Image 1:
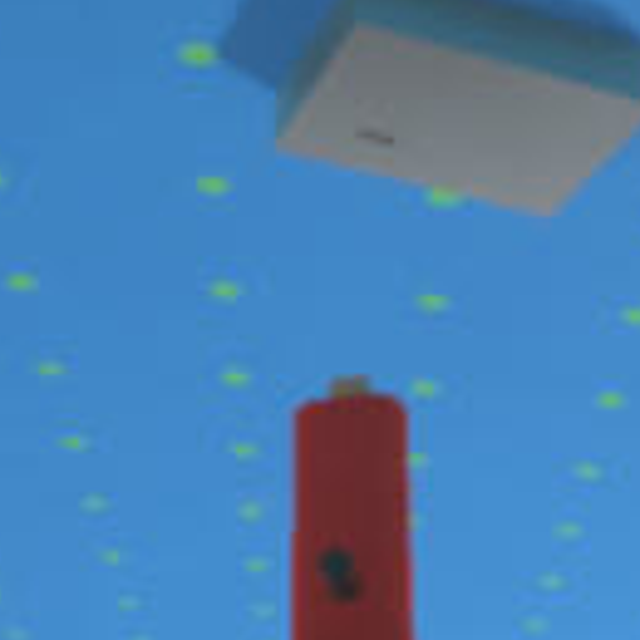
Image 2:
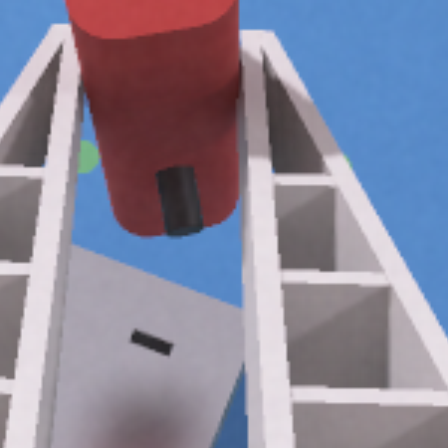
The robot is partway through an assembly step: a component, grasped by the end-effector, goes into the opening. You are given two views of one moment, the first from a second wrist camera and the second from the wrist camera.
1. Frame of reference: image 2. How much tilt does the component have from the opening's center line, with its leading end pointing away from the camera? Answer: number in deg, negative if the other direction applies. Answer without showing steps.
11
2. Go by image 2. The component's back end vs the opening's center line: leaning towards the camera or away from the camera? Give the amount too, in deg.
towards, 11°
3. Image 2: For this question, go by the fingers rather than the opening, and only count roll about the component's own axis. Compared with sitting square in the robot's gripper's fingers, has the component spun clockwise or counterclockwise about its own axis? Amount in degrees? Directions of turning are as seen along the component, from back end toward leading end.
counterclockwise, 11°
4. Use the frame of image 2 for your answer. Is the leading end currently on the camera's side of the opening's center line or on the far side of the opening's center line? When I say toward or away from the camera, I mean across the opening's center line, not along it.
far side
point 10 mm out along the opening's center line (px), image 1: (371, 211)
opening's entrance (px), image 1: (375, 139)
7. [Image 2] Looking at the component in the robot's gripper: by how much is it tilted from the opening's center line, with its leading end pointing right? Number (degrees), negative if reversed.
3
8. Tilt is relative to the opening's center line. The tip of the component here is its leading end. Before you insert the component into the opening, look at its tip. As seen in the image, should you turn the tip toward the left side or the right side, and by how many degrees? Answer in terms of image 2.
The left side, 3 degrees
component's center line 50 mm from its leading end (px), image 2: (159, 57)
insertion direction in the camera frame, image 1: [0.05, -0.95, 0.29]
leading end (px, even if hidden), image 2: (175, 203)
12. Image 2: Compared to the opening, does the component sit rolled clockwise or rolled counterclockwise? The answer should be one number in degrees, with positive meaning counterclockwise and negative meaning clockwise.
31
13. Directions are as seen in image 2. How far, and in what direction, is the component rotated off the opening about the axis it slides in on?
31 degrees counterclockwise
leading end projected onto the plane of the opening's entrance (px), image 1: (365, 154)
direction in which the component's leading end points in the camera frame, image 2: [0.01, 0.33, 0.94]
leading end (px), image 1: (349, 378)
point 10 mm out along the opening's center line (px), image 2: (154, 309)
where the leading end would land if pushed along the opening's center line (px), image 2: (163, 312)
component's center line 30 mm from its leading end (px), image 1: (352, 612)
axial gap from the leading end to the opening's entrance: 30 mm
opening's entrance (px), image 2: (151, 342)
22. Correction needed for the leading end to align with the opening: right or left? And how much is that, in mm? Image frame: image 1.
right, 1 mm
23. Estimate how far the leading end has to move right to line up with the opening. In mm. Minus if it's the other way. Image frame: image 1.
1
